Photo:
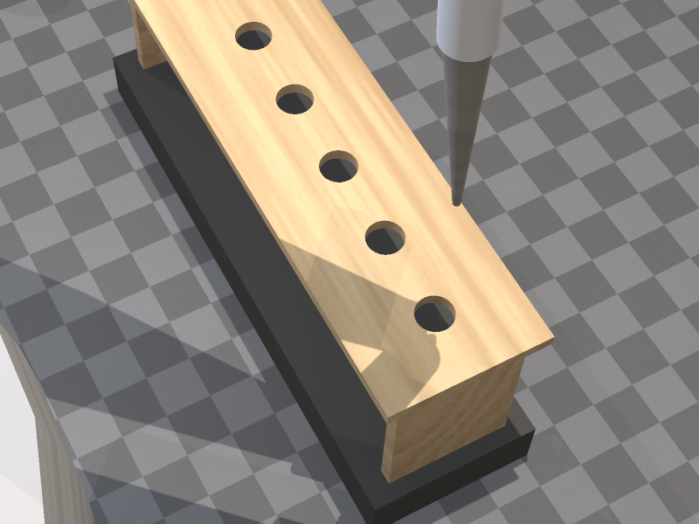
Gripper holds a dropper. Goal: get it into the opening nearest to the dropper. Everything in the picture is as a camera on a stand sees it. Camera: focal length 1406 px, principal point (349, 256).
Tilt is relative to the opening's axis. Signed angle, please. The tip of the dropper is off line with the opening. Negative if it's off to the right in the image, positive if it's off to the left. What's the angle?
-3°

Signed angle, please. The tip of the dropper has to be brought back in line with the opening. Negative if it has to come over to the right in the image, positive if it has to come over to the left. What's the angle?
3°
